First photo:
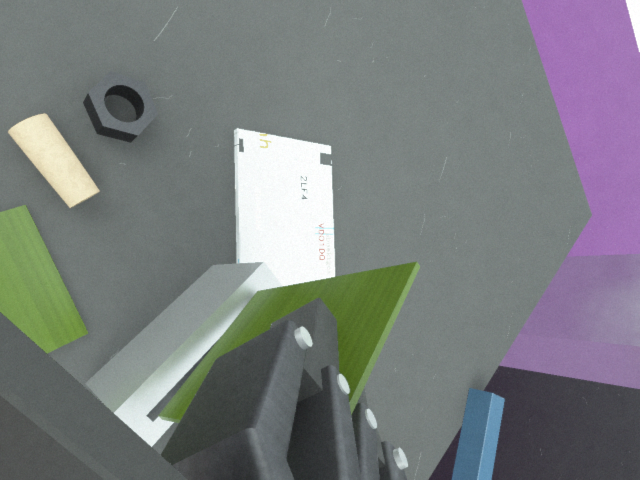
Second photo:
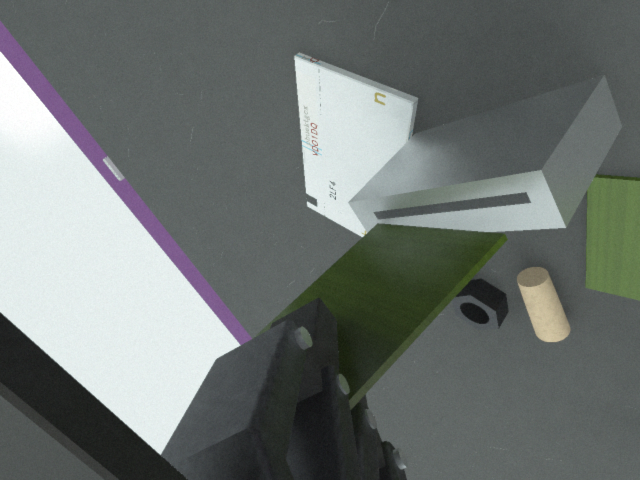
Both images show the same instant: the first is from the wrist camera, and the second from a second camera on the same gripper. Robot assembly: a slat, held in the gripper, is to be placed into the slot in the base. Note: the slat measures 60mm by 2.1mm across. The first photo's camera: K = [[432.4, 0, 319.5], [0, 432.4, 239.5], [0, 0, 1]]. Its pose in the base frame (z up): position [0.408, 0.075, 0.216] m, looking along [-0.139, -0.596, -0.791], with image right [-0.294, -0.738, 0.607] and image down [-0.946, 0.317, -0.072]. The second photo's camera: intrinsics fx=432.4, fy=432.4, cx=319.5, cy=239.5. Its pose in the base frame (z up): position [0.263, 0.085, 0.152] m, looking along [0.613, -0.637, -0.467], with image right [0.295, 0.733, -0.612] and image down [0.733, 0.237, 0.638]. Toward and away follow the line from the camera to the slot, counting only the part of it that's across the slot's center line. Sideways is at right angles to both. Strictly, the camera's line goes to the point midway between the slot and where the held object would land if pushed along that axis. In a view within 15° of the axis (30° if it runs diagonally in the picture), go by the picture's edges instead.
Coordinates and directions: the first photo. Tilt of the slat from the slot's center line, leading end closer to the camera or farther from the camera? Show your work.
Leading end at [215, 347]
50 mm back along its center line: [306, 343]
If it were straight, that would be at [288, 369]
The difference has a component of 12.2 px farther from the camera
At about 2.79 px/mm, that's 12.2 / 2.79 = 4.4 mm
Its rear end leans asin(4.4 / 50) = 5° that way, so its leading end points closer to the camera
Answer: closer

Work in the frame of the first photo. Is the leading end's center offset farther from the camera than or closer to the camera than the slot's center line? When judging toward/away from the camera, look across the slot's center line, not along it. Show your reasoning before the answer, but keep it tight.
The first photo: leading end at [215, 347], slot at [211, 352]
The second photo: leading end at [431, 229], slot at [438, 208]
Let g be the gap along the axis, d the offset away from the first photo's camera, and s the offset downward in the first photo
s ≈ -2.1 mm
In the first photo it looks 0.6 mm out along the axis: 0.43 g + 0.9 d + 0.01 s = 0.6
In the second photo it looks 7.0 mm out along the axis: 0.75 g - 0.09 d - 0.65 s = 7.0
Solving: g = 7.2 mm, d = -2.7 mm
Answer: closer

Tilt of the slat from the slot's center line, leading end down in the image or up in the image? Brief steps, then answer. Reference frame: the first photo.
Leading end at [215, 347]
50 mm back along its center line: [306, 343]
If it were straight, that would be at [288, 369]
The difference has a component of 30.8 px up in the image
At about 3.56 px/mm, that's 30.8 / 3.56 = 8.7 mm
Its rear end leans asin(8.7 / 50) = 10° that way, so its leading end points down in the image
Answer: down

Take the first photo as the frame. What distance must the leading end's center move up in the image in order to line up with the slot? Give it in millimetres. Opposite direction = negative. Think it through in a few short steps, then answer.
Leading end at [215, 347], slot at [211, 352]
Gap along the axis ≈ 7.1 mm
Pushed straight in, it lands at [207, 345]
Its miss has a component of 5.7 px up in the image
Scale that way ≈ 2.69 px/mm
Offset = 5.7 / 2.69 = 2.1 mm
Answer: -2.1

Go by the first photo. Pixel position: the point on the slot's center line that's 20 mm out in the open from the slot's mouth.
[234, 360]

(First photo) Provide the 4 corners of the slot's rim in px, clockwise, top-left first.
[260, 294], [265, 300], [153, 422], [146, 415]

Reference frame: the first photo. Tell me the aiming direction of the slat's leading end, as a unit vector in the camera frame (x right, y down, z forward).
[-0.71, 0.19, 0.68]

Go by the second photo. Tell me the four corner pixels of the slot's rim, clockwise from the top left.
[373, 212], [526, 192], [531, 202], [377, 219]

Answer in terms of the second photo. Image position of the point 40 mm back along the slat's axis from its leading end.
[346, 312]

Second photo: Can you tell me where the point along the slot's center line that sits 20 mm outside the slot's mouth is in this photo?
[407, 247]

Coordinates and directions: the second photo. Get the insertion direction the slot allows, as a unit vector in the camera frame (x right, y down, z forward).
[0.61, -0.64, 0.47]

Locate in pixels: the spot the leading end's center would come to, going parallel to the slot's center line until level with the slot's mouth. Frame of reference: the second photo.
[441, 216]

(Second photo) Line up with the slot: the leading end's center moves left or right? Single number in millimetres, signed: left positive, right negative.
2.3

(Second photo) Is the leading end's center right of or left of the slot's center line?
right
